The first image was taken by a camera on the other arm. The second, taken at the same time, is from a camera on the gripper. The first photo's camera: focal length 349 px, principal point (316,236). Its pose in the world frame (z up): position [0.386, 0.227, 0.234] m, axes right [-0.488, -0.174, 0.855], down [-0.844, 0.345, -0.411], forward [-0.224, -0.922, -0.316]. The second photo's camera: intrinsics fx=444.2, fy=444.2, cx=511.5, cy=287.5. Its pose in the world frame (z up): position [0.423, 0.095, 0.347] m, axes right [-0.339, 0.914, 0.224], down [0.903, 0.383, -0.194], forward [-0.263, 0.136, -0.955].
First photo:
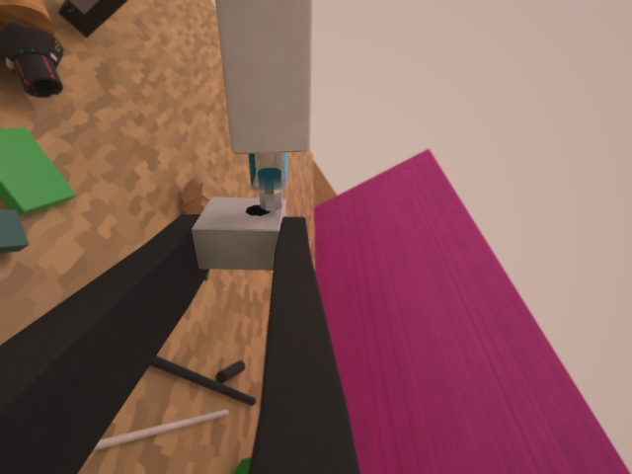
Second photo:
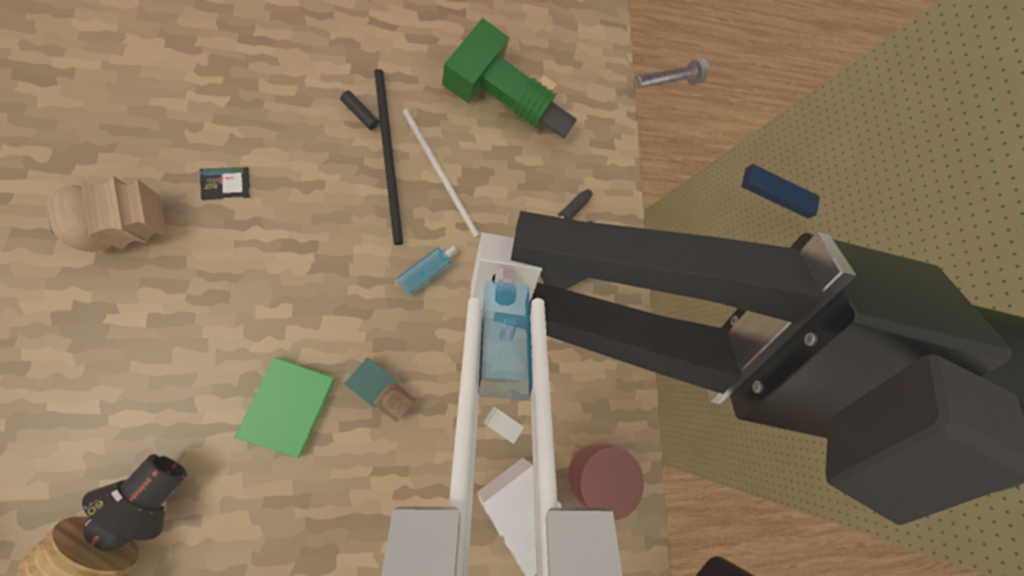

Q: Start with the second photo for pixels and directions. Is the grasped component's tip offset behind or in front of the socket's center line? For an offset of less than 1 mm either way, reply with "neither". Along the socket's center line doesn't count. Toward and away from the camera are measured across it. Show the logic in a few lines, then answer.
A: The second photo: tip at (505,274), socket at (502,279)
The first photo: tip at (271,206), socket at (258,210)
Let g be the gap along the axis, d the offset away from the second photo's camera, and s the offset to the right in the second photo
s ≈ 1.1 mm
In the second photo it looks -2.0 mm out along the axis: 0.7 g + 0.71 d = -2.0
In the first photo it looks 4.7 mm across the axis (right is positive): -1.0 d + 0.01 s = 4.7
Solving: g = 1.9 mm, d = -4.7 mm
Answer: in front
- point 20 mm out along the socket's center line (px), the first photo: (254,154)
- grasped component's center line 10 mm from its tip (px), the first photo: (270,179)
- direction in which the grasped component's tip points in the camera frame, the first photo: [-0.02, 0.85, 0.53]
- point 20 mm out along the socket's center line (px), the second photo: (502,319)
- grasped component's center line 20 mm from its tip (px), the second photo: (505,314)
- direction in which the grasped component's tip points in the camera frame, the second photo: [-0.01, -0.71, 0.70]
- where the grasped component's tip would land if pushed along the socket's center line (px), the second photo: (505,271)
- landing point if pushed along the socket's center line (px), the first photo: (271,210)
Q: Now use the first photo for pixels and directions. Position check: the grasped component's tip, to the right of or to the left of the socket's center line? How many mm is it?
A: 4.7 mm right
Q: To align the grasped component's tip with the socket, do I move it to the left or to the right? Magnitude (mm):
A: 4.7 mm left
